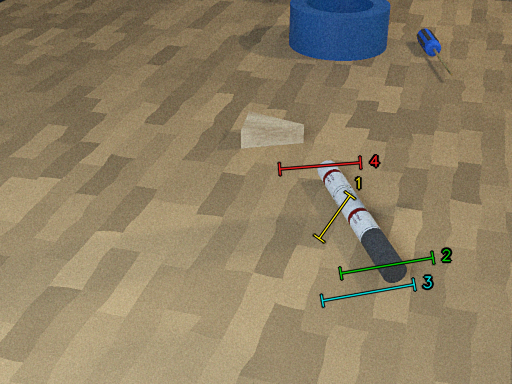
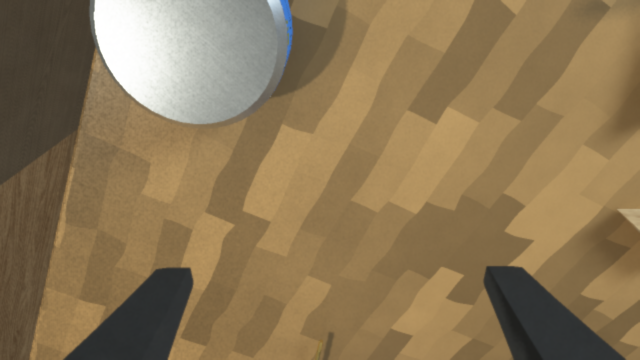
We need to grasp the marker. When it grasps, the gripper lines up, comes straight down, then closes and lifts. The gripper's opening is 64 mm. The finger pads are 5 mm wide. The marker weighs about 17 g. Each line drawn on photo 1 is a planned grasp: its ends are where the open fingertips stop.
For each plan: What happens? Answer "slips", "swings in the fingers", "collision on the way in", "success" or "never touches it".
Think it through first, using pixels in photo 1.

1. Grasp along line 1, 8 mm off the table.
Open fingertips: [319, 238] and [350, 195]
Way in: a finger hits the marker at [348, 185].
Answer: collision on the way in
